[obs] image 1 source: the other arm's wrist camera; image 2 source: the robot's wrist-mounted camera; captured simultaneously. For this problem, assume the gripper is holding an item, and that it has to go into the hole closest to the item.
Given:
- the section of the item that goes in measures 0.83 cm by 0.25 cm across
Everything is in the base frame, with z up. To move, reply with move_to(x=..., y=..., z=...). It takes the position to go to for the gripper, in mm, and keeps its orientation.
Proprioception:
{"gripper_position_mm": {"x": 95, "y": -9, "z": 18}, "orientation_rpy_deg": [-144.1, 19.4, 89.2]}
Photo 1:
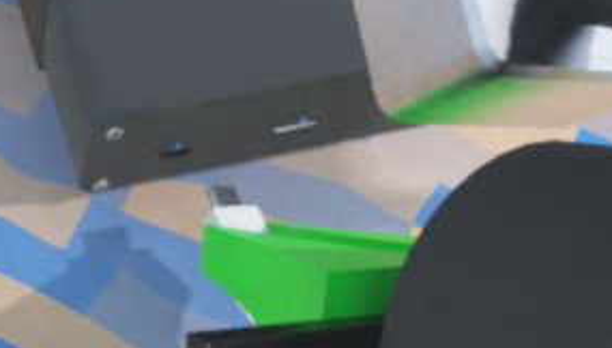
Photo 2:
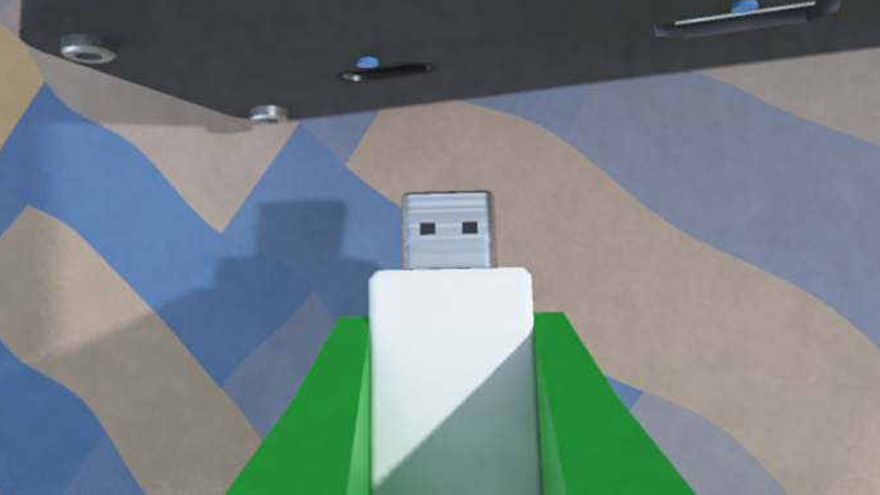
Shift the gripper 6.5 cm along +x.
move_to(x=160, y=-9, z=18)
